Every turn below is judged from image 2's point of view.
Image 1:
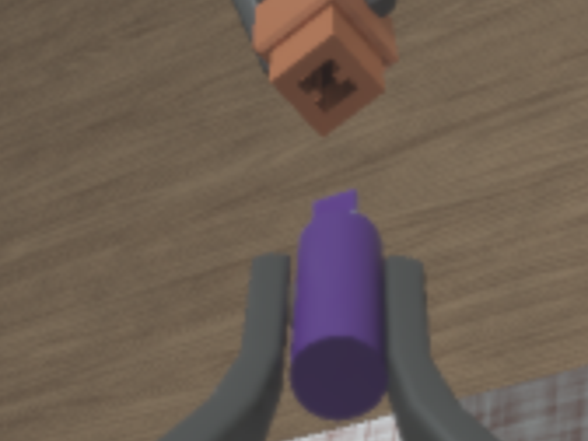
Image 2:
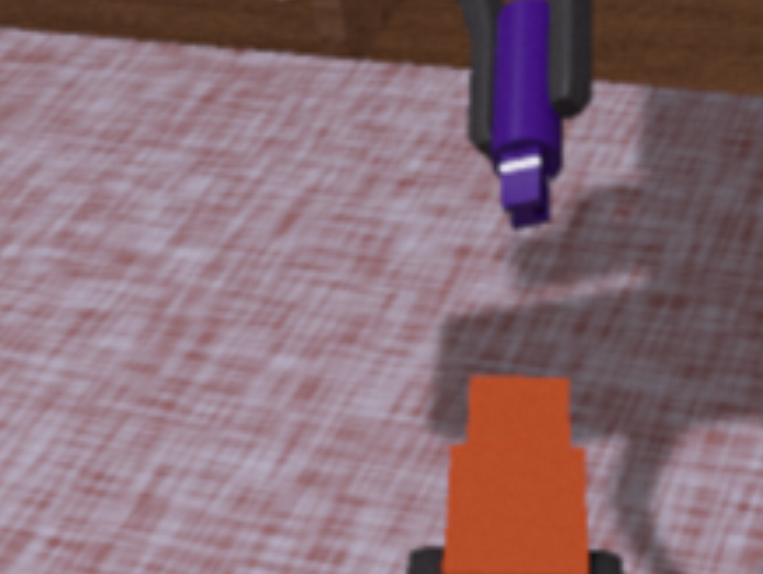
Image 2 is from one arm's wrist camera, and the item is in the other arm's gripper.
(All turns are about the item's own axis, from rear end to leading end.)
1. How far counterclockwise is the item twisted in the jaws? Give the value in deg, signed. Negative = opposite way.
-21
